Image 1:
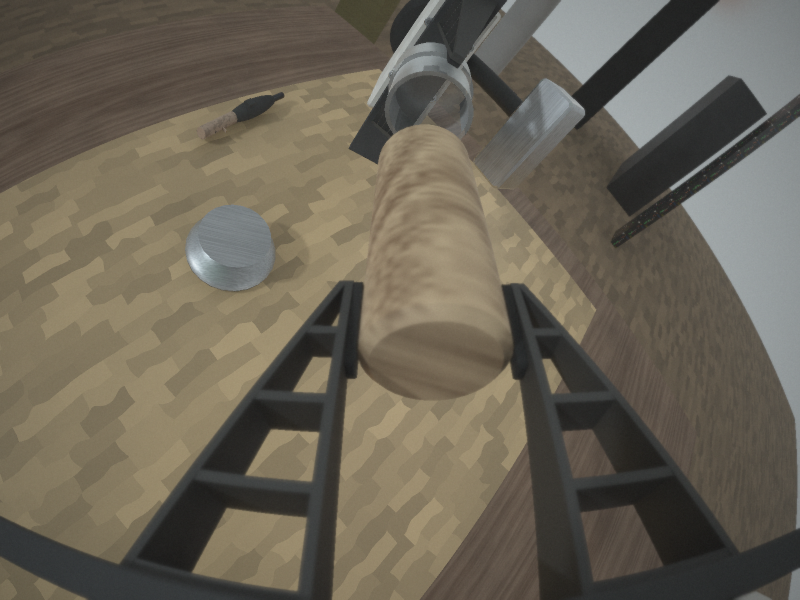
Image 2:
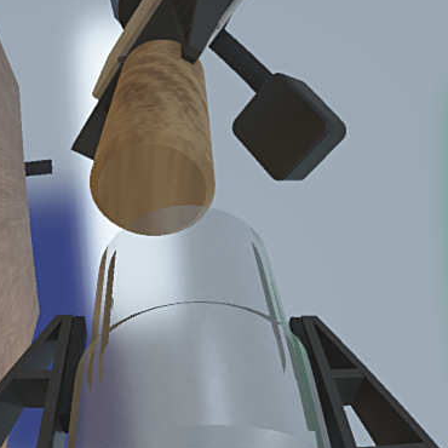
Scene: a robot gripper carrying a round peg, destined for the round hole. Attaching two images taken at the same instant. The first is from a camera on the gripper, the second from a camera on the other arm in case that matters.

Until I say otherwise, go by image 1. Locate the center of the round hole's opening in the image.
(428, 112)
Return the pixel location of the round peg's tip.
(423, 163)
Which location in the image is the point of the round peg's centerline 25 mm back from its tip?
(427, 207)
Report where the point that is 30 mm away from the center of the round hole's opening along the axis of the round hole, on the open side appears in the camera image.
(425, 148)
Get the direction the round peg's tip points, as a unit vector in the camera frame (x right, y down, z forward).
[0.02, -0.73, 0.68]
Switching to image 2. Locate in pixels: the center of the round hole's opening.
(185, 279)
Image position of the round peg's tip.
(151, 191)
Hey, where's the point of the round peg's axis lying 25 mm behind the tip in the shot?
(156, 139)
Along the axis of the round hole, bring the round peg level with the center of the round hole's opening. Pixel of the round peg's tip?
(151, 266)
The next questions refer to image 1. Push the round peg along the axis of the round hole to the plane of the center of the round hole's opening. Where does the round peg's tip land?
(426, 129)
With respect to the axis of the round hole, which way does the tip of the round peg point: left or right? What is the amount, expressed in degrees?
4° left
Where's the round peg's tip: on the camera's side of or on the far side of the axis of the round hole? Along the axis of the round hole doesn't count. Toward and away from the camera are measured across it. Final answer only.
Far side
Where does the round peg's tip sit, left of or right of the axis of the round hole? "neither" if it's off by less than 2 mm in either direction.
neither
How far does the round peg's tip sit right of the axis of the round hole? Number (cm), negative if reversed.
-0.02
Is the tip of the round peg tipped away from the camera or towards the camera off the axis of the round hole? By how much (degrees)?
1° away
